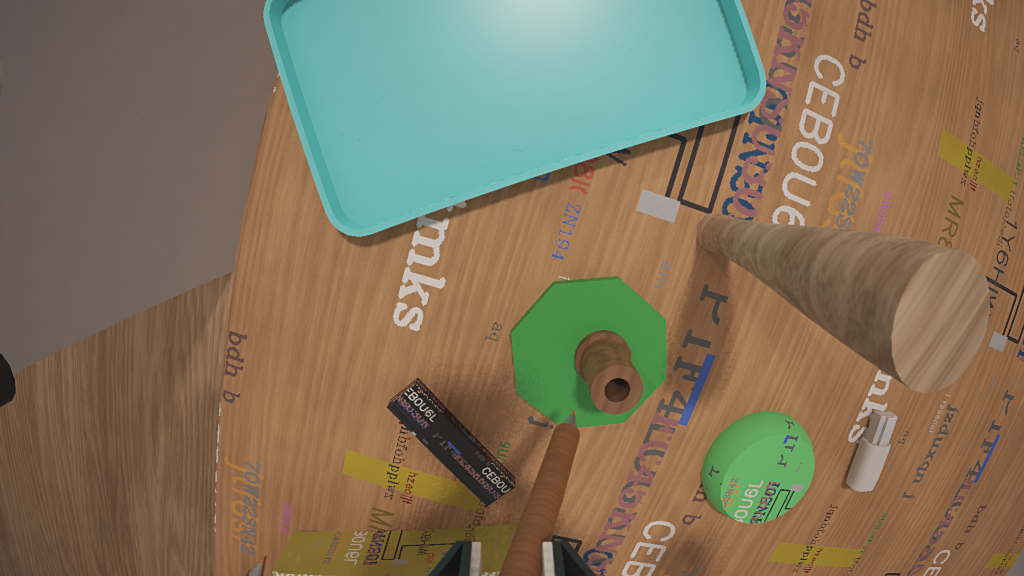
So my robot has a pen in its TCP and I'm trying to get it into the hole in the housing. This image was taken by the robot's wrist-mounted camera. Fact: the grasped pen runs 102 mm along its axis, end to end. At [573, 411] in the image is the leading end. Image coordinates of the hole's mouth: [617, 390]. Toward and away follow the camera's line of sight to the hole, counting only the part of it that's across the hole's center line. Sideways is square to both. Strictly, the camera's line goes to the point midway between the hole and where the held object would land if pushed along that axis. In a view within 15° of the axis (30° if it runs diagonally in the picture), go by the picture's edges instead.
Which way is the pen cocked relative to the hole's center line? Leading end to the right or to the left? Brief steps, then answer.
Leading end at [573, 411]
50 mm back along its center line: [546, 495]
If it were straight, that would be at [594, 496]
The difference has a component of 44.6 px to the left
At about 4.0 px/mm, that's 44.6 / 4.0 = 11.2 mm
Its rear end leans asin(11.2 / 50) = 13° that way, so its leading end points to the right
Answer: right
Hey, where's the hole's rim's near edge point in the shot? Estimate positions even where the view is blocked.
[613, 378]
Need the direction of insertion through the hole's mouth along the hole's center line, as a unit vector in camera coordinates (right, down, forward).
[0.00, -0.22, 0.98]
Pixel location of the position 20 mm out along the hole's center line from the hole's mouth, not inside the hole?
[628, 416]
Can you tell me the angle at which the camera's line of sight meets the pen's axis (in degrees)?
27 degrees
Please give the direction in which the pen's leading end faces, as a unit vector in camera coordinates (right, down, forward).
[0.24, -0.22, 0.95]
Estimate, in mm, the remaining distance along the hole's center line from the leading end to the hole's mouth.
4.5 mm
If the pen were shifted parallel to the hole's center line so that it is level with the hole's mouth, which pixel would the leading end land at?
[572, 405]
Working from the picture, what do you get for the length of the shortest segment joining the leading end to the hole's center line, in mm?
16.0 mm
